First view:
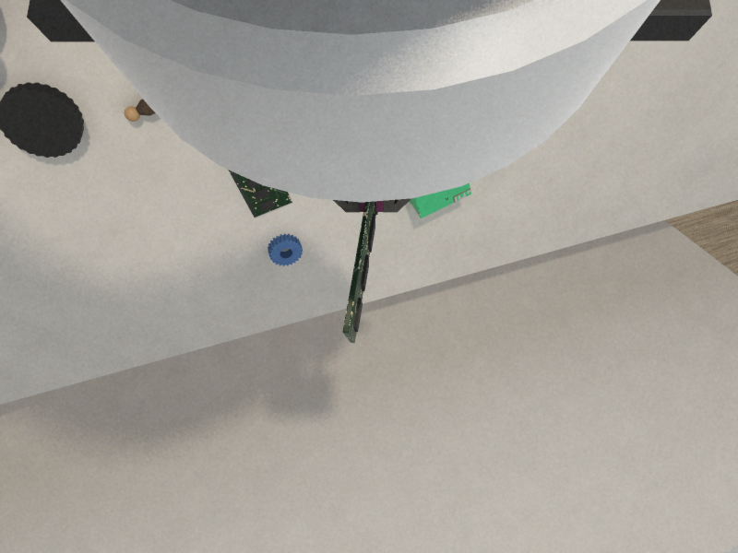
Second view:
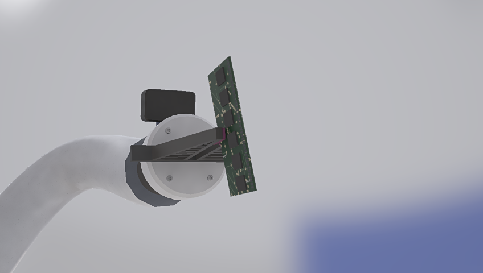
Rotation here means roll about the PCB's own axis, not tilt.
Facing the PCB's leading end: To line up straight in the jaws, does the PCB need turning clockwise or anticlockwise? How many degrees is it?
9° clockwise

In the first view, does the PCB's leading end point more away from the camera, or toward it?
away

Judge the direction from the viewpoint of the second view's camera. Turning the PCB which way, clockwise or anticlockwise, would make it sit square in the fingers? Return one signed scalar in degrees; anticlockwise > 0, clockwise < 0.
-9

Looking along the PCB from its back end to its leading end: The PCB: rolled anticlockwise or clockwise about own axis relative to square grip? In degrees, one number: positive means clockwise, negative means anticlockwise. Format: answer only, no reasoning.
+9

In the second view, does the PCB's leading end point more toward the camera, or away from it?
toward
